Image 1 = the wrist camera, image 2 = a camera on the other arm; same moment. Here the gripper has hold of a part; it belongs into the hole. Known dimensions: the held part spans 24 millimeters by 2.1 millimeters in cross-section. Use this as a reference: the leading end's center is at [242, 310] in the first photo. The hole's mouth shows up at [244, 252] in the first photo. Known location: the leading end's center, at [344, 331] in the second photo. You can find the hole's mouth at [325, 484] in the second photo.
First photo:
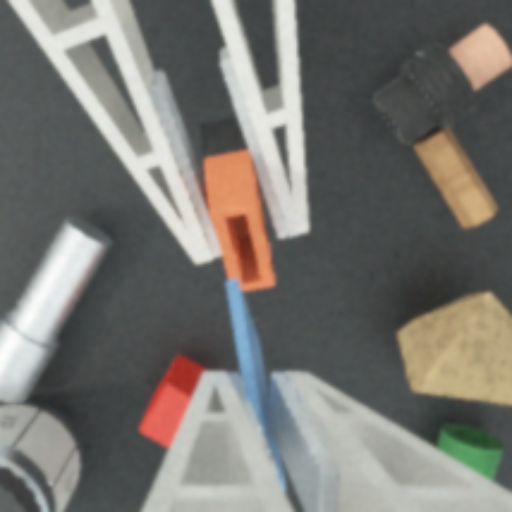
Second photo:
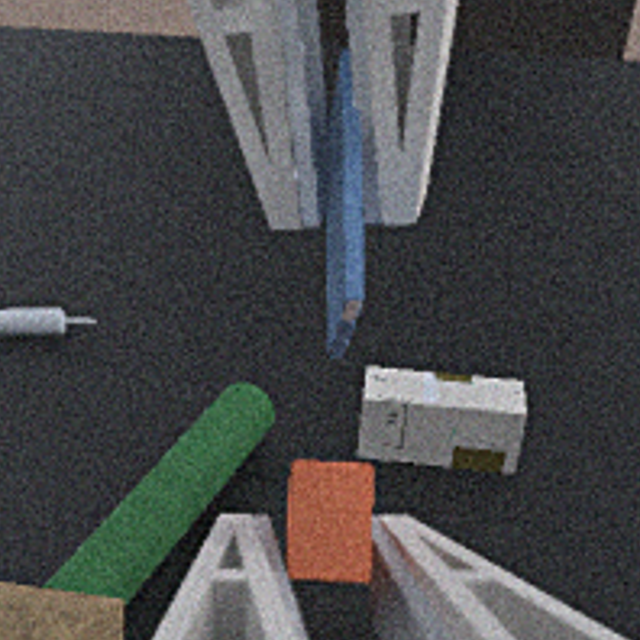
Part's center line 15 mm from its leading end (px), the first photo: [255, 380]
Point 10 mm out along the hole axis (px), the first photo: [250, 292]
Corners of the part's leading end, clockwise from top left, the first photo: [225, 279], [237, 277], [258, 337], [248, 339]
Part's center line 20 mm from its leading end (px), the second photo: [342, 184]
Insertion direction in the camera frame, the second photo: [-0.06, 0.98, -0.19]
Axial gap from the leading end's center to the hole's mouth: 18 mm
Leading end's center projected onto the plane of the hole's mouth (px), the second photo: [340, 474]
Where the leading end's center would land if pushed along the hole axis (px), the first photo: [232, 232]
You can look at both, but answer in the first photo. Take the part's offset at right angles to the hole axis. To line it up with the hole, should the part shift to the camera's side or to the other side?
the other side
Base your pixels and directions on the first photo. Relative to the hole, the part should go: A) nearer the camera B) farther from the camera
B
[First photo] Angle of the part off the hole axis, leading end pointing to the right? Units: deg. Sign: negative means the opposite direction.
-2.5
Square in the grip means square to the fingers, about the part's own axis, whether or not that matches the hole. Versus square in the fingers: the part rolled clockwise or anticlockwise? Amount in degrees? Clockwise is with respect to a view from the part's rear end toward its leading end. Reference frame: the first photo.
16.9° anticlockwise
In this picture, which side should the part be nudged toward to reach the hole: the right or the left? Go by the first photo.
It should be nudged toward the right.
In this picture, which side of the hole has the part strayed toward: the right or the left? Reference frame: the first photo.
It has strayed toward the left.
